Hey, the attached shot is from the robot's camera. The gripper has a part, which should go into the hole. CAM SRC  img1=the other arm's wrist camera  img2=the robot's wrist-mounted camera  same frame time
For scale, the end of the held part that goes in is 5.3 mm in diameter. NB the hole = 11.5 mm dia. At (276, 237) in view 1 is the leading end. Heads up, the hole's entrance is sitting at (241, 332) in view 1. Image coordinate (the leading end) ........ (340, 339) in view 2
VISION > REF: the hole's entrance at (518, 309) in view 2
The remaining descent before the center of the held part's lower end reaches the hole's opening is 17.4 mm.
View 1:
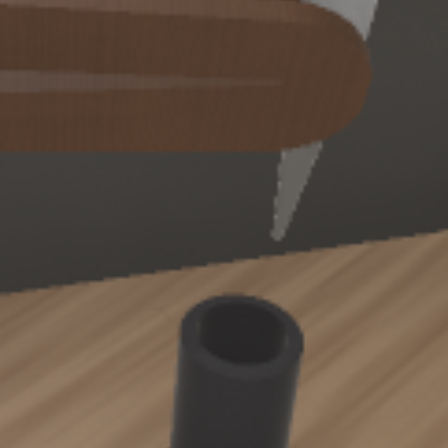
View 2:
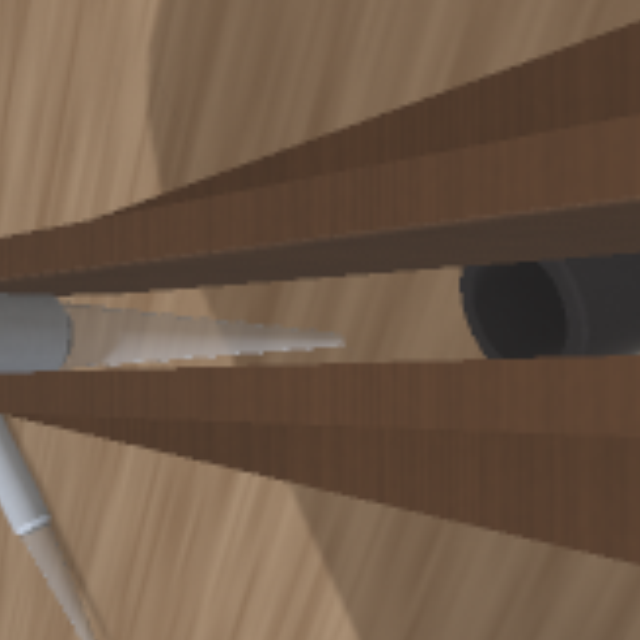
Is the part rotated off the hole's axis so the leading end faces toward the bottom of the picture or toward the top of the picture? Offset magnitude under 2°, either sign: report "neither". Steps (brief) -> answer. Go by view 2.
Leading end at (340, 339)
30 mm back along its center line: (26, 335)
If it were straight, that would be at (46, 456)
The difference has a component of 119.8 px toward the top of the picture
At about 12.6 px/mm, that's 119.8 / 12.6 = 9.5 mm
Its rear end leans asin(9.5 / 30) = 18° that way, so its leading end points toward the bottom of the picture
Answer: down
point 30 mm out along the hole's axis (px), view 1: (265, 130)
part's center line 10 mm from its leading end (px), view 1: (290, 186)
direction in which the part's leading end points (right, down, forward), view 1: [-0.01, 0.62, 0.79]
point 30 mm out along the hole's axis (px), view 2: (247, 420)
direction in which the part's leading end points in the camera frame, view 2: [0.90, 0.00, 0.43]
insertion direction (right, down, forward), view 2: [0.85, -0.32, 0.42]
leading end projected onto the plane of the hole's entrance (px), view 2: (493, 279)
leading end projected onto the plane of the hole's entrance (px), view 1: (262, 349)
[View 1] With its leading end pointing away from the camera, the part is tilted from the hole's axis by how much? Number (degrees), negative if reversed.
18
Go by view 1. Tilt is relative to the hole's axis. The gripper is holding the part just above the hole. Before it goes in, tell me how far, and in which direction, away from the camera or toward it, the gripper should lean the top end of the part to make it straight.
18 degrees, away from the camera
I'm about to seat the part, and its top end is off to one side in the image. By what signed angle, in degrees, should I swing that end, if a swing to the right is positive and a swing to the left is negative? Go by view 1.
-4°
